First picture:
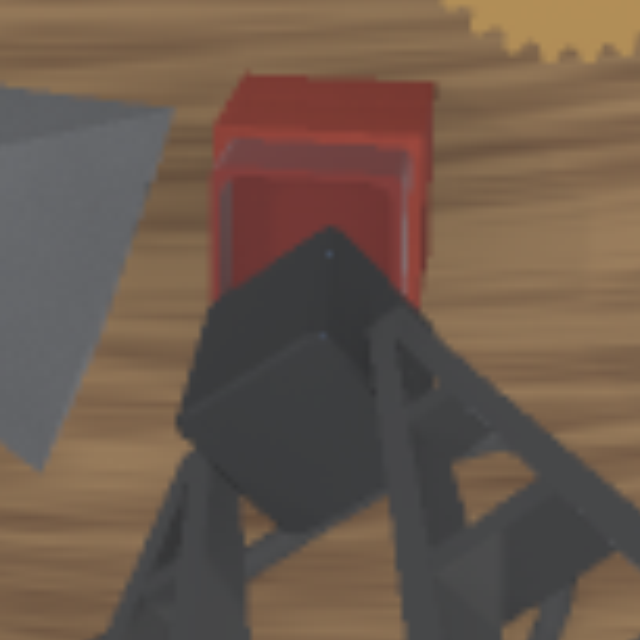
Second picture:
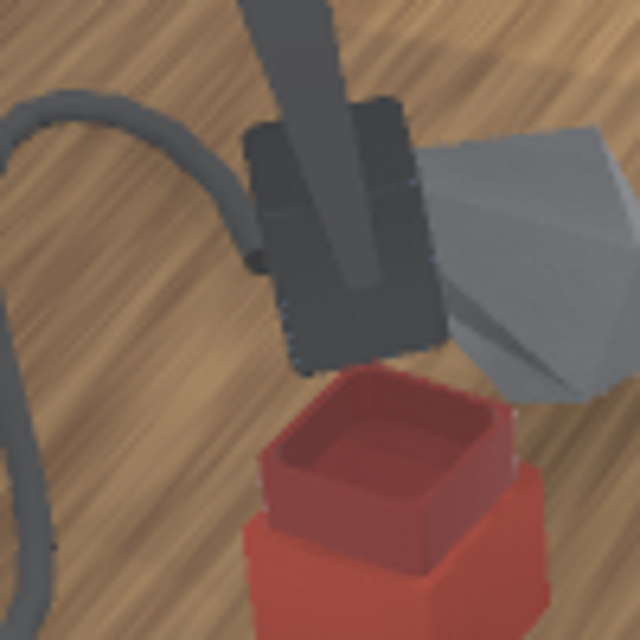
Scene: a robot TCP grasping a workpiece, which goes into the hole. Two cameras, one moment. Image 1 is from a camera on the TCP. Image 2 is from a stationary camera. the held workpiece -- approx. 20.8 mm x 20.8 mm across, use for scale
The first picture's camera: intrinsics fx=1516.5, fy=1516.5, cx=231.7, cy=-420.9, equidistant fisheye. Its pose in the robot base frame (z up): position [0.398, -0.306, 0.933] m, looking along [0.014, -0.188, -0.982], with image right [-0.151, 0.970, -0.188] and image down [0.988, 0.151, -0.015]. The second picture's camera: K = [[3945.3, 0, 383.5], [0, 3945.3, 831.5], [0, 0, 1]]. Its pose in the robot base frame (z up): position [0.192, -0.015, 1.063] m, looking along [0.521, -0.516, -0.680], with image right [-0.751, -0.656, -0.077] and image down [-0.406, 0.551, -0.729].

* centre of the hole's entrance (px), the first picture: (305, 257)
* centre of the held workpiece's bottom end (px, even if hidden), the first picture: (321, 322)
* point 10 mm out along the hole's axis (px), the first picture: (293, 288)
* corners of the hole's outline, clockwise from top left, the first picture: (220, 173), (394, 184), (388, 337), (219, 325)
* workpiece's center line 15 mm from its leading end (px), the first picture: (312, 388)
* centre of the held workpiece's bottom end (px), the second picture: (363, 318)
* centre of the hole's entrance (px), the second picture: (385, 434)
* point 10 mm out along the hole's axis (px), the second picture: (380, 373)
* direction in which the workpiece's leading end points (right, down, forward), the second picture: [0.17, 0.71, 0.69]
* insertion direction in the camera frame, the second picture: [0.08, 0.73, 0.68]
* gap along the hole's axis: 23 mm
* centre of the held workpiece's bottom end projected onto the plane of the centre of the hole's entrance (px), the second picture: (377, 460)
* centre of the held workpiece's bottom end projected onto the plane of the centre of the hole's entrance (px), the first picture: (344, 246)
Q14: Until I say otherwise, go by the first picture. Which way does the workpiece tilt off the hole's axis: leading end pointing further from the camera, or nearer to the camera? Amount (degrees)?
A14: 3 degrees nearer
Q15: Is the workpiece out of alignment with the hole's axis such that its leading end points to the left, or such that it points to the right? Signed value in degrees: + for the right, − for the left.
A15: -5
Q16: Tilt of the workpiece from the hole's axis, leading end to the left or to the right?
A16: left
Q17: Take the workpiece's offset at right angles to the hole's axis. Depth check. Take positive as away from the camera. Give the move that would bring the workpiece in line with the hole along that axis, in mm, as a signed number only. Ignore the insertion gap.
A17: +3
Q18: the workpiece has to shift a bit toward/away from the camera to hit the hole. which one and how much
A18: away, 3 mm
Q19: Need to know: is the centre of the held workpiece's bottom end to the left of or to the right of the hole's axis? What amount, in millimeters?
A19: 5 mm right
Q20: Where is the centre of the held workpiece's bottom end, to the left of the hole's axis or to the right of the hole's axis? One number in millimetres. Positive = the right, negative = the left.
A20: 5
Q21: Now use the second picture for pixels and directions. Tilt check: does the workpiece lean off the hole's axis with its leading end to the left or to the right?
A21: right
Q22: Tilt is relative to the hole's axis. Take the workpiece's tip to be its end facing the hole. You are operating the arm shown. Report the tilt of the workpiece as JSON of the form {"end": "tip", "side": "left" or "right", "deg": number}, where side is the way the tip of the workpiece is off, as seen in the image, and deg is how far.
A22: {"end": "tip", "side": "right", "deg": 5}
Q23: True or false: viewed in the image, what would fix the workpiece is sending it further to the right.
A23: True
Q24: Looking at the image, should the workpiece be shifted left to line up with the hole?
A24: No
